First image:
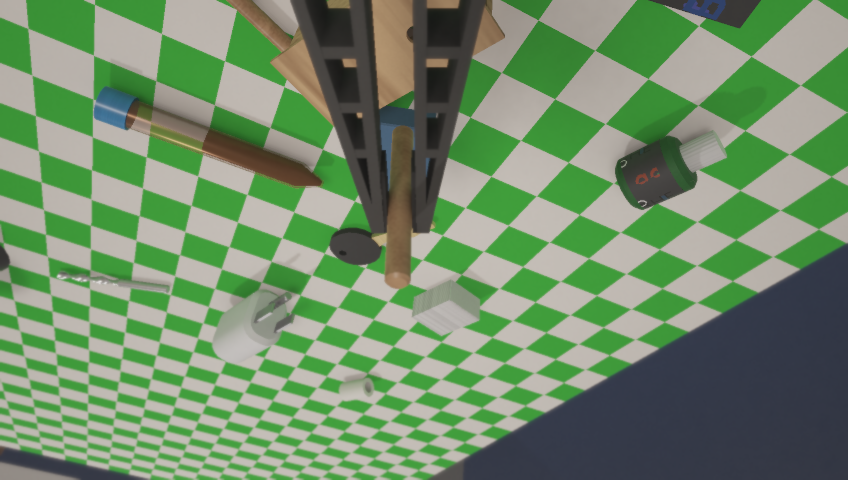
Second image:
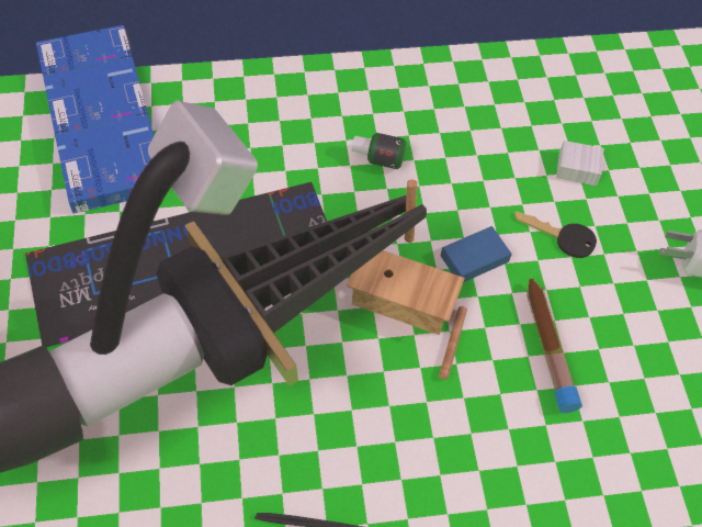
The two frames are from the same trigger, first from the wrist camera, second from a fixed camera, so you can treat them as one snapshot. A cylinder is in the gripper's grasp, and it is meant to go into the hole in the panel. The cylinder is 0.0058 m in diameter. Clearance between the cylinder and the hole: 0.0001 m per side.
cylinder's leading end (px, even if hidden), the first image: (402, 132)
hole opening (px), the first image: (416, 35)
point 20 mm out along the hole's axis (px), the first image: (408, 75)
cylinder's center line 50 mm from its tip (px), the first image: (397, 280)
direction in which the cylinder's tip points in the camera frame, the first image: [0.00, -0.77, 0.64]
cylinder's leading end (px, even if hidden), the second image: (409, 239)
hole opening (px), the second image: (388, 273)
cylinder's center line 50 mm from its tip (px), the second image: (412, 183)
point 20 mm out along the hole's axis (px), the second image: (391, 256)
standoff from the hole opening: 2.96 cm
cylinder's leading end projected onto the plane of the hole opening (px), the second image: (404, 265)
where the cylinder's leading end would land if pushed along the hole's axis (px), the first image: (414, 69)

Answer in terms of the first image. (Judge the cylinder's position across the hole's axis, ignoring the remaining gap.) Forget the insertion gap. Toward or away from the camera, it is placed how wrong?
Too far away from the camera

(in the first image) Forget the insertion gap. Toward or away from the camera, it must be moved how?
Toward the camera

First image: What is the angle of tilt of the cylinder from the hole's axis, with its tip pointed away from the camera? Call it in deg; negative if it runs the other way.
+1

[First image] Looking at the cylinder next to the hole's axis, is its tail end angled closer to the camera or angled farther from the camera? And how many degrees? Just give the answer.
closer, 1°

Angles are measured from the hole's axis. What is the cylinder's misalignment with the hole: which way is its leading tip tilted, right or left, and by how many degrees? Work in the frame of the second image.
Right, 4 degrees
